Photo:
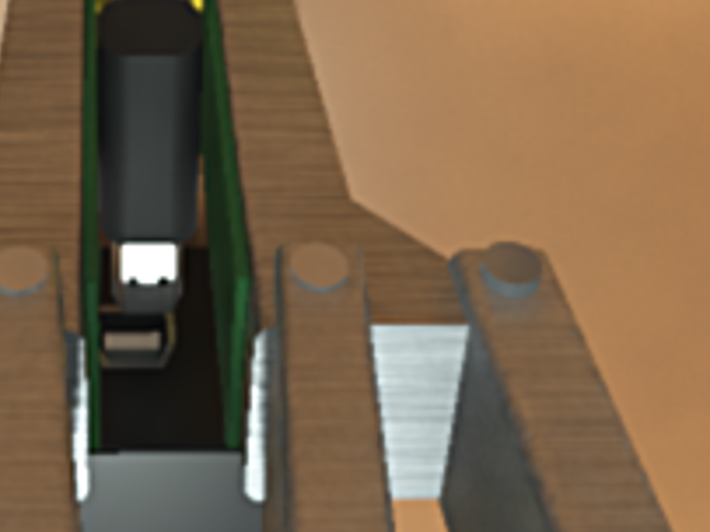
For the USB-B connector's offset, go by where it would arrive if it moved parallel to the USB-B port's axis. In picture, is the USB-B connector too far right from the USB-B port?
Yes

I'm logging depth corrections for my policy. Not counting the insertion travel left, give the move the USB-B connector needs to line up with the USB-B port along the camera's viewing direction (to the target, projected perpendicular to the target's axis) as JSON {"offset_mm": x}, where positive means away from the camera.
{"offset_mm": -1.4}

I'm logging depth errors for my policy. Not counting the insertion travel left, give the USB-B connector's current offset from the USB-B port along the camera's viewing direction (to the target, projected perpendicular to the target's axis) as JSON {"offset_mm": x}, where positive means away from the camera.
{"offset_mm": 1.4}
